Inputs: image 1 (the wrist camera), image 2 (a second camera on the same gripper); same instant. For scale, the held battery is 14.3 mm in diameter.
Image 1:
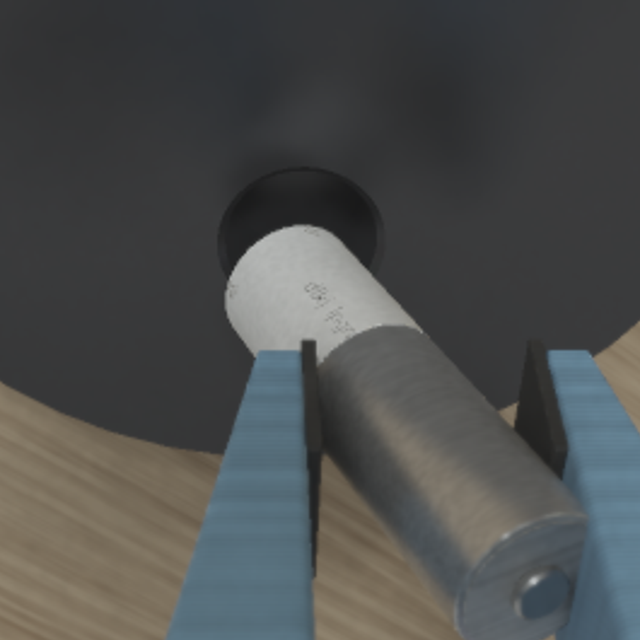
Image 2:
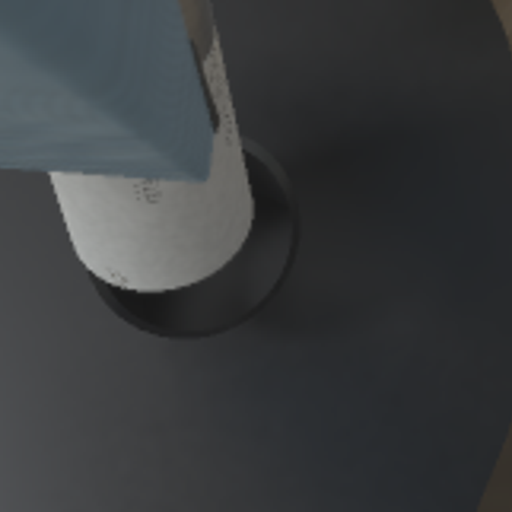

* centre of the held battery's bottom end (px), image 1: [287, 285]
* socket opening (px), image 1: [301, 244]
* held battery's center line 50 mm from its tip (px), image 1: [535, 587]
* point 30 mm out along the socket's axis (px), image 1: [311, 400]
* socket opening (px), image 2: [190, 231]
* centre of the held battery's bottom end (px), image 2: [163, 220]
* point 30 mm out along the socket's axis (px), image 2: [91, 108]
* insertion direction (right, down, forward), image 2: [0.11, 0.26, 0.96]
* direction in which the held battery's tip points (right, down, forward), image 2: [0.06, 0.60, 0.80]
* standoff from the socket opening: 8.9 mm
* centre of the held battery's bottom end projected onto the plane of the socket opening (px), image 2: [188, 250]
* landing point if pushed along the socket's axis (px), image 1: [285, 244]
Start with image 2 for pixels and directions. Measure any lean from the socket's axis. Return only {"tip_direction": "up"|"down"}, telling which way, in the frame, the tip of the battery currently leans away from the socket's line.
{"tip_direction": "down"}
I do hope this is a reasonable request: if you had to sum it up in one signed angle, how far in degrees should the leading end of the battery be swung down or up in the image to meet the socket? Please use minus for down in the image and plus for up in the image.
+22°
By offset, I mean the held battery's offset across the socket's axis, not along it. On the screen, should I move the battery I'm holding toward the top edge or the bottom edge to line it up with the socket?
top
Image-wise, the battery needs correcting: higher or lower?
Higher
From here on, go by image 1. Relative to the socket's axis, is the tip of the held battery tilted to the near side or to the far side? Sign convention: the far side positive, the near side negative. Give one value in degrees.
-2
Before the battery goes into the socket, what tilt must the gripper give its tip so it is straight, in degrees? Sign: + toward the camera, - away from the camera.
-2°
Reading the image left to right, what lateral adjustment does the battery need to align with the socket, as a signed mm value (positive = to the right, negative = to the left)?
+1.7 mm
